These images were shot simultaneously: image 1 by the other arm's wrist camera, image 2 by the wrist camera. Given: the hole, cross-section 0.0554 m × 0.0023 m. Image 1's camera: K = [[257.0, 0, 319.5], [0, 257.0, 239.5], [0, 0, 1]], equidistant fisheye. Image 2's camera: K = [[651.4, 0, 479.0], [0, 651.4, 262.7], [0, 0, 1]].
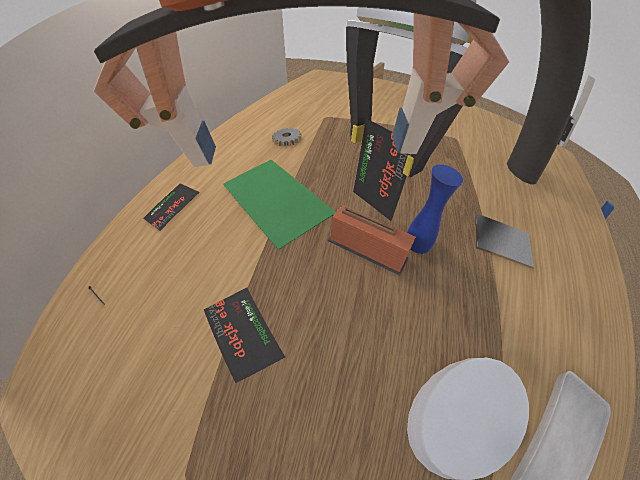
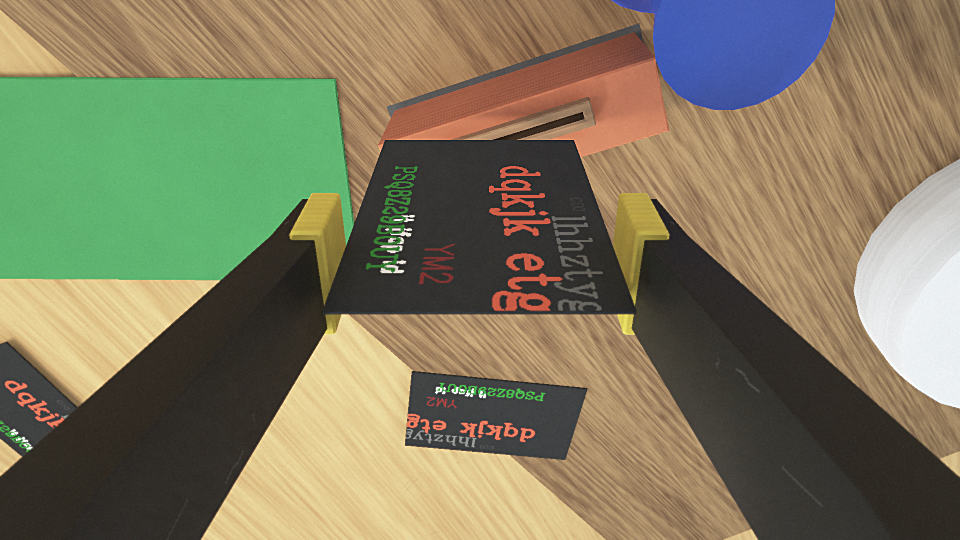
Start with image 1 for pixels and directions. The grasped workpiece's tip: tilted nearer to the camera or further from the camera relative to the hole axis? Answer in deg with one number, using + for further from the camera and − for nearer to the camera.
1
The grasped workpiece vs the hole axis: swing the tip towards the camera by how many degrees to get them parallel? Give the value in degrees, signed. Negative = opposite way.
1
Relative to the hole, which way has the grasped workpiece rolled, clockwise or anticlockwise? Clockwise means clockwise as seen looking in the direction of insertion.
clockwise
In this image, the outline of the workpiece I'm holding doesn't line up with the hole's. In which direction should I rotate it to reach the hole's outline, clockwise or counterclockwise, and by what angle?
Counterclockwise, 19°.
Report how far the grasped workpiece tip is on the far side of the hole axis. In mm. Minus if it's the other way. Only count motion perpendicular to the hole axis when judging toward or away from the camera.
6.8
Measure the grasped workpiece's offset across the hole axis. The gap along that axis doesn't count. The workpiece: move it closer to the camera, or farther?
Closer
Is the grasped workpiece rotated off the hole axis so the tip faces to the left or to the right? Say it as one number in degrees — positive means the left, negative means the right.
2
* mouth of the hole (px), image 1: x=369, y=219
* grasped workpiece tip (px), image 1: x=371, y=205
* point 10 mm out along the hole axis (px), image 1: x=370, y=212
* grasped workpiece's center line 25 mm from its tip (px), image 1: x=376, y=186
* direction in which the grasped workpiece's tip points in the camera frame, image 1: [-0.05, 0.64, 0.77]
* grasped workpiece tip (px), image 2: x=479, y=141
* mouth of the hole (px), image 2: x=495, y=143
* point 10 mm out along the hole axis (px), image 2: x=495, y=155
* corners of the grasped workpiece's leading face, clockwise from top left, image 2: x=389, y=139, x=569, y=139, x=568, y=142, x=390, y=142
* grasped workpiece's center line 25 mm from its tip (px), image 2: x=479, y=175
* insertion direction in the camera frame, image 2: [0.04, -0.51, 0.86]
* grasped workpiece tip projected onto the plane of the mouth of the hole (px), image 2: x=480, y=126
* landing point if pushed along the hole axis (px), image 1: x=369, y=214
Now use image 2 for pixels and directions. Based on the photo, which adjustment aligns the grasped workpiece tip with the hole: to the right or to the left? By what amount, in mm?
right, 4.8 mm
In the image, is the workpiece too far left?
Yes
